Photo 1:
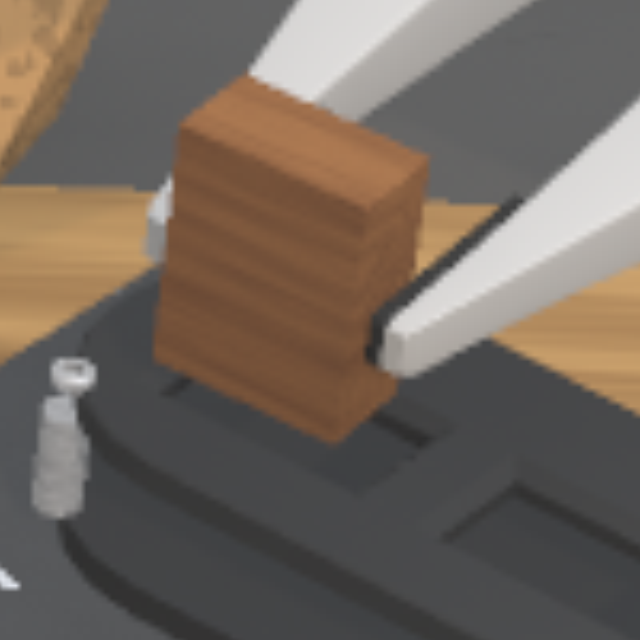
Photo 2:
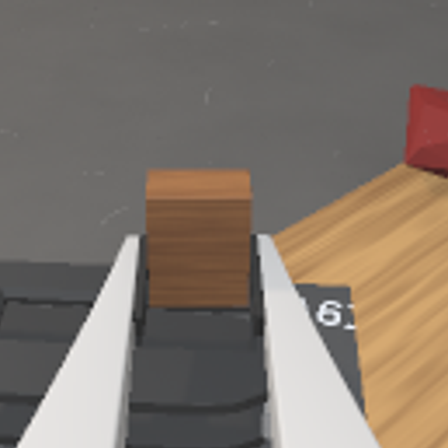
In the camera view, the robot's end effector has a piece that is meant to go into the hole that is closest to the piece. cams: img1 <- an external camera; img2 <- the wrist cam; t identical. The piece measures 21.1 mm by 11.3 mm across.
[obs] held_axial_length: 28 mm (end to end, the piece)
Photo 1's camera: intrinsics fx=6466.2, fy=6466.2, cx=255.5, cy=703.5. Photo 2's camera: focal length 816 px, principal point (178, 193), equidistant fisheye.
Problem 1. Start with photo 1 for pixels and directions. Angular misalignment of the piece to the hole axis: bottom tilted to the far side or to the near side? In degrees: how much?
Far side, 2°
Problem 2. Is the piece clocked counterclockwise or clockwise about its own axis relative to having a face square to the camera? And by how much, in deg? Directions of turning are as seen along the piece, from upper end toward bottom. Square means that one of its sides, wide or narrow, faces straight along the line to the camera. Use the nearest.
Clockwise, 29°
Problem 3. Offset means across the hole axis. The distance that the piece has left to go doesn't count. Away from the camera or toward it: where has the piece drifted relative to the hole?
Toward it
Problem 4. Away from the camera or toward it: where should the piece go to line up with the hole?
Away from it
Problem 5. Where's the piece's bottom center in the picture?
(274, 376)
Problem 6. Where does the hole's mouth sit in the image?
(297, 402)
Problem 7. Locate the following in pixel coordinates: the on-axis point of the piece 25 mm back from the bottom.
(301, 164)
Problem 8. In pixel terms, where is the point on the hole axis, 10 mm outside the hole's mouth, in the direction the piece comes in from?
(311, 317)
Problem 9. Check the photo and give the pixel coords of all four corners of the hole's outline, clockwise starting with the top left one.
(158, 379), (242, 324), (436, 424), (354, 482)
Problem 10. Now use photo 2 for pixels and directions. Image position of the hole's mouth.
(196, 321)
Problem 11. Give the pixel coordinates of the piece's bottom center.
(198, 291)
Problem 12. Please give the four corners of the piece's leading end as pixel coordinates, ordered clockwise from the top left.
(152, 275), (245, 275), (247, 307), (150, 307)
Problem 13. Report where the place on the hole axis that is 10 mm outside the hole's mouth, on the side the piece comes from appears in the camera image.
(196, 287)
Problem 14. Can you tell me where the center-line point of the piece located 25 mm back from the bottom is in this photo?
(198, 195)
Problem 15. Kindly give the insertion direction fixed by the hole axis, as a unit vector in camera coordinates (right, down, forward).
[0.02, 0.82, 0.57]
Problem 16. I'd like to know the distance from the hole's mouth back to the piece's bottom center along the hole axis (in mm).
5.0 mm
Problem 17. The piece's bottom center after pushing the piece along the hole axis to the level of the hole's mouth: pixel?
(198, 307)
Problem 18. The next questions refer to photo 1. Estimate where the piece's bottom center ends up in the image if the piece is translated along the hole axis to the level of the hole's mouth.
(267, 419)
